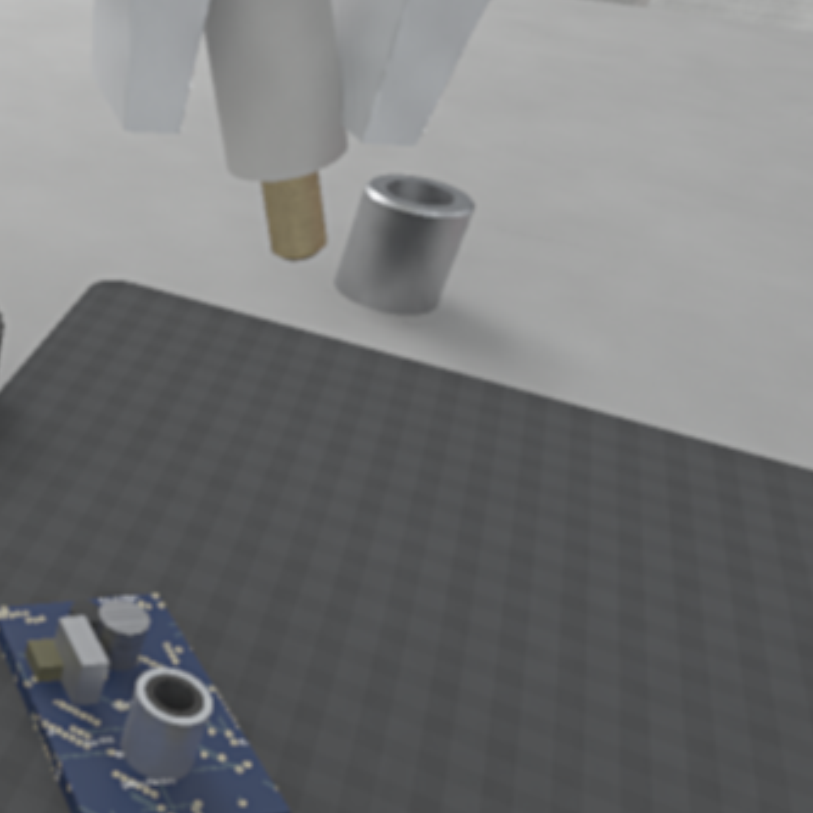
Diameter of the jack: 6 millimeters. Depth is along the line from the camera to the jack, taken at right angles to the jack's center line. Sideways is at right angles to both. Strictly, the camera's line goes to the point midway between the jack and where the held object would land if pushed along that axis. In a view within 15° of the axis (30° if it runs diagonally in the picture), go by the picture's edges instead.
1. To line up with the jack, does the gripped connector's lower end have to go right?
Yes
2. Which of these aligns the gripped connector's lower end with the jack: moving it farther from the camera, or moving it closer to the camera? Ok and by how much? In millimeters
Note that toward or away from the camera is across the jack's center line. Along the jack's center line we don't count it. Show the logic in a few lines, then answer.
Tip at (300, 252), jack at (174, 695)
Gap along the axis ≈ 72.7 mm
Pushed straight in, it lands at (154, 728)
Its miss has a component of 37.4 px closer to the camera
Scale that way ≈ 5.04 px/mm
Offset = 37.4 / 5.04 = 7.4 mm
So: 7.4 mm farther
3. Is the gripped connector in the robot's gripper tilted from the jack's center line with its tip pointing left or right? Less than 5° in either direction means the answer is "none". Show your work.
Tip at (300, 252)
20 mm back along its center line: (274, 69)
If it were straight, that would be at (358, 61)
The difference has a component of 78.4 px left
At about 11.14 px/mm, that's 78.4 / 11.14 = 7.0 mm
Its upper end leans asin(7.0 / 20) = 20° that way, so its tip points right
So: Right
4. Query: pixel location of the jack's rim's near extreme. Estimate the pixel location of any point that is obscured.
(169, 709)
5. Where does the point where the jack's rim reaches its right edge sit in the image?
(195, 703)
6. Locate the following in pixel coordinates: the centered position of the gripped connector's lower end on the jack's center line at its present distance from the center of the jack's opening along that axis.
(320, 228)
